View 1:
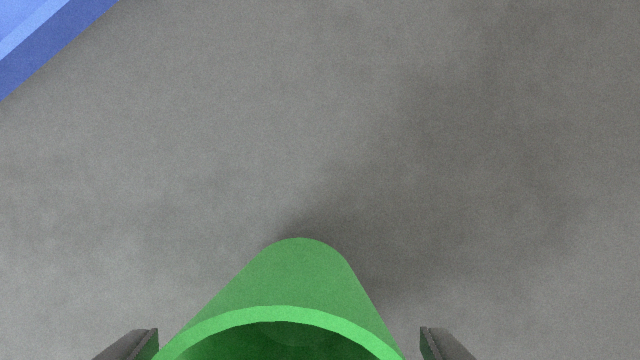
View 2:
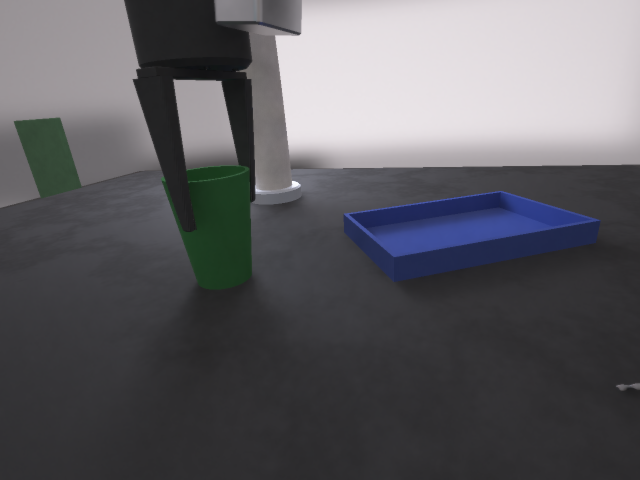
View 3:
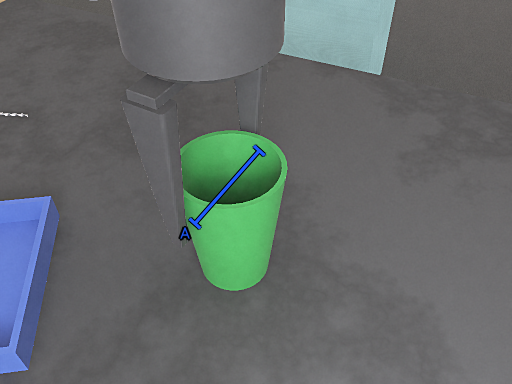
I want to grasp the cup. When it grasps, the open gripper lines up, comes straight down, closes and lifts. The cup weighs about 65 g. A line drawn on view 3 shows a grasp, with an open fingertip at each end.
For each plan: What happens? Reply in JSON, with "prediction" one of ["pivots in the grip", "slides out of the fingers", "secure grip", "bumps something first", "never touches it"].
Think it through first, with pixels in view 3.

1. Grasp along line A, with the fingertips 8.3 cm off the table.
Open fingertips: [194, 223] and [259, 150]
Way in: clear.
The fingers overlap it by 1.6 cm from their tips.
Width at the pads: 7.2 cm
Once gripped, the pads press on it head-on.
Weight: about 65 g
Center of mass: [232, 221], 0.3 cm horizontally from the middle of where it's gripped
The pads can hold that.
Answer: {"prediction": "secure grip"}
